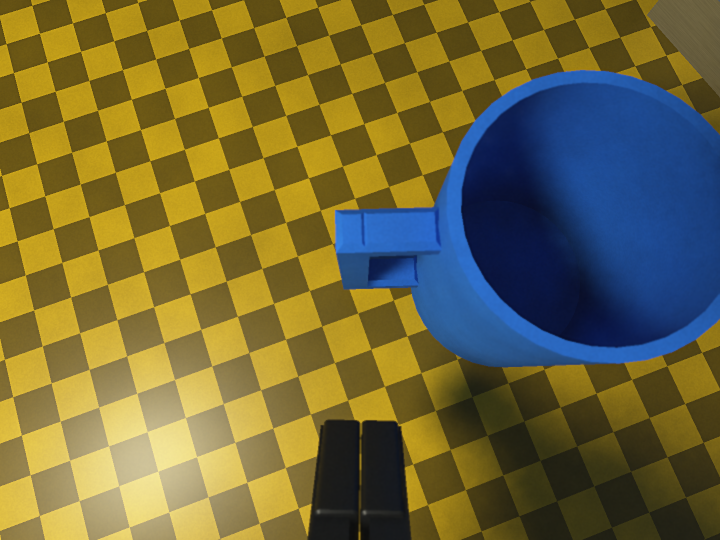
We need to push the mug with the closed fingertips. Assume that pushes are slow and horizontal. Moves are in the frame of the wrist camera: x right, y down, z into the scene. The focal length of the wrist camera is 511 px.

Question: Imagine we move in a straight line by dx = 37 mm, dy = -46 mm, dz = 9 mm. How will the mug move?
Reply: It slides along with almost no turn.

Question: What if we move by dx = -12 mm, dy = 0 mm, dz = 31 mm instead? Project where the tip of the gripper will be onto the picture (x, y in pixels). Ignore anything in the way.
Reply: (325, 417)

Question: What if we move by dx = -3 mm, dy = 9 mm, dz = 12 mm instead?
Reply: (351, 465)
